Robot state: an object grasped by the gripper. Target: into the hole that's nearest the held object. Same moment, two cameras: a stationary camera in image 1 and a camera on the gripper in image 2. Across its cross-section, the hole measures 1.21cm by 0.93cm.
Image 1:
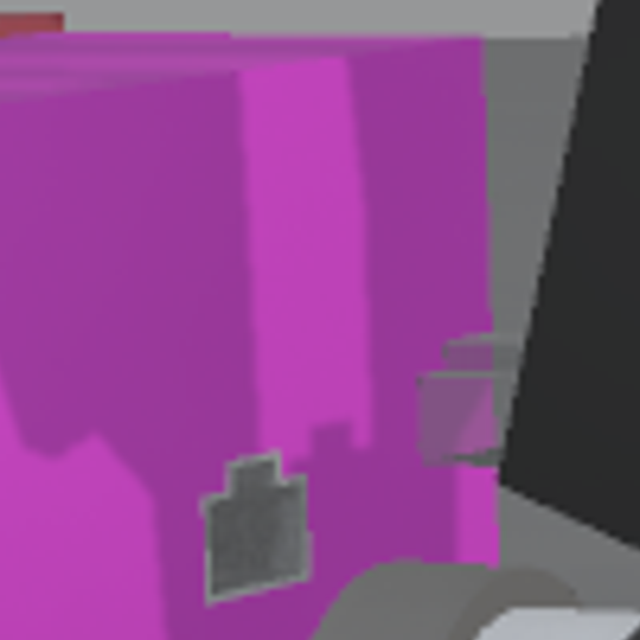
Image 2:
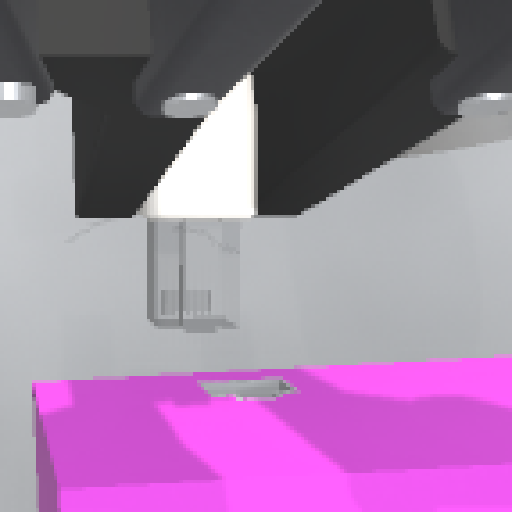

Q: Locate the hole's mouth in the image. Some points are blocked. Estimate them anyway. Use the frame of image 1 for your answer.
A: (256, 538)
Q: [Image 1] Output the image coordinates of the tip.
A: (464, 410)
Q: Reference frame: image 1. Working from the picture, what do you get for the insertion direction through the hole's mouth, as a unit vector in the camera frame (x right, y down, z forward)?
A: [-0.77, -0.05, 0.64]
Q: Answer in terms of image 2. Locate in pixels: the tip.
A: (191, 322)
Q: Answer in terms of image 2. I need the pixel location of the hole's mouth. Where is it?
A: (247, 387)
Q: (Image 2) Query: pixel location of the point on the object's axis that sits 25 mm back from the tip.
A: (192, 144)
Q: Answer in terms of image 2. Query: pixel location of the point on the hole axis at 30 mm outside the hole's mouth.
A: (239, 189)
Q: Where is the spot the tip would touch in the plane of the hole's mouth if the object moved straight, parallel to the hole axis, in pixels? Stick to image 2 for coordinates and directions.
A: (195, 408)
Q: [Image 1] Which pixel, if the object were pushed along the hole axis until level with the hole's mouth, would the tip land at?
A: (331, 402)
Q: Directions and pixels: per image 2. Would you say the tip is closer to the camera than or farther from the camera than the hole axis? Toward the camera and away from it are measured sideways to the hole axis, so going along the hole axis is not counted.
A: closer
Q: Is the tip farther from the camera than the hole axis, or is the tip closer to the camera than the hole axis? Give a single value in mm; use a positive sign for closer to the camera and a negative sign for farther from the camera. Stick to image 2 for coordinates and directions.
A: 11
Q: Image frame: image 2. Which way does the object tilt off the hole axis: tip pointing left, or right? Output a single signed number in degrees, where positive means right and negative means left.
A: -2.8
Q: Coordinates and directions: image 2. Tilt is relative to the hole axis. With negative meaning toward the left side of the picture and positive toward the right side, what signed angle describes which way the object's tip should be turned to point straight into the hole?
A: +2.8°
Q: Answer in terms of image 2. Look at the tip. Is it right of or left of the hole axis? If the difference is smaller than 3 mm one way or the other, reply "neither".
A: left
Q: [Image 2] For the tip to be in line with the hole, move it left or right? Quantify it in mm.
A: right, 8 mm
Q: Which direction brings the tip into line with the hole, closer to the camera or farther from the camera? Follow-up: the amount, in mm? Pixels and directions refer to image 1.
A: closer, 9 mm
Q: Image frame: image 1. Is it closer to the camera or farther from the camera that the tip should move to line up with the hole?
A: closer
